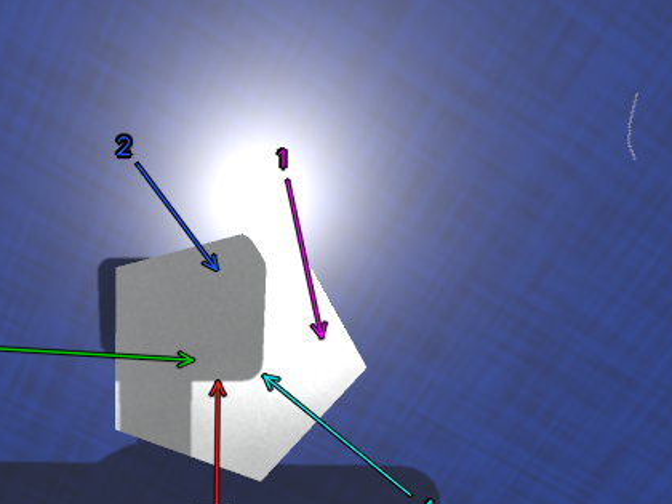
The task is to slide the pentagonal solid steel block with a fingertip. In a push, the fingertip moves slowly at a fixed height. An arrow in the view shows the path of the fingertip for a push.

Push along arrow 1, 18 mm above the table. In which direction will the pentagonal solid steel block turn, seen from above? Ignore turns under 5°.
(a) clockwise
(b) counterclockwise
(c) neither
a
